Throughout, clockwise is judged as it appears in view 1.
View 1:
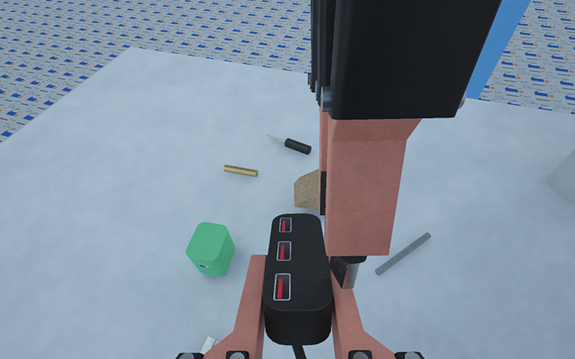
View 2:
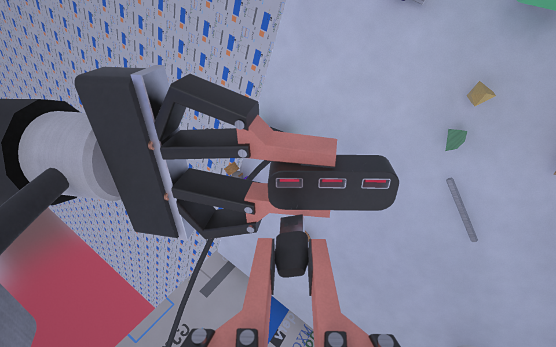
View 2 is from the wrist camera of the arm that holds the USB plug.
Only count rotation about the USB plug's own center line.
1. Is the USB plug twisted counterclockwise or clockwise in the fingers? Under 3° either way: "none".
counterclockwise
